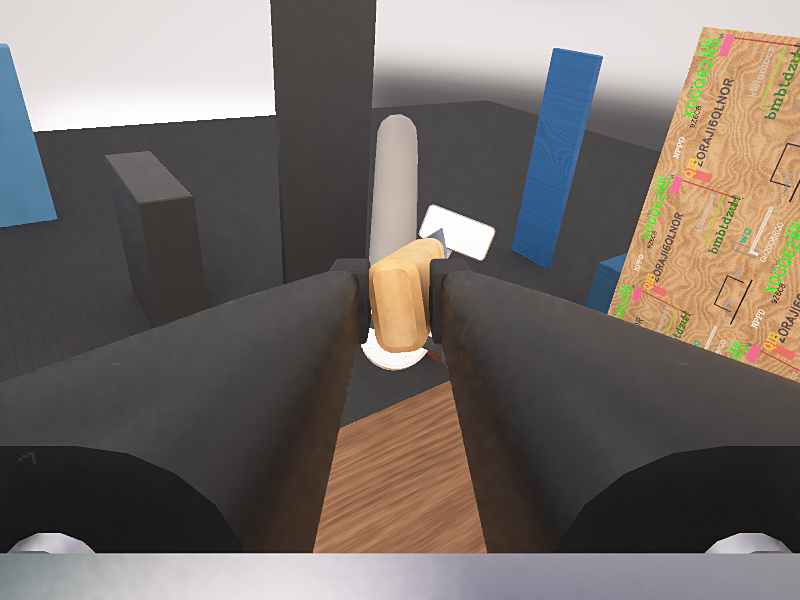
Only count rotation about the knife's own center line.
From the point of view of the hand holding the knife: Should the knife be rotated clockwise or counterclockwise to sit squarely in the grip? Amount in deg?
Clockwise, 8°
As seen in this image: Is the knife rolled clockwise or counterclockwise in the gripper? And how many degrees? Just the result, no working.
Counterclockwise, 8°
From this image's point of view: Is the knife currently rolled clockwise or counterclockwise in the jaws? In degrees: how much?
Counterclockwise, 8°
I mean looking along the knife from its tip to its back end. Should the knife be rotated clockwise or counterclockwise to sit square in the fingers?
Counterclockwise
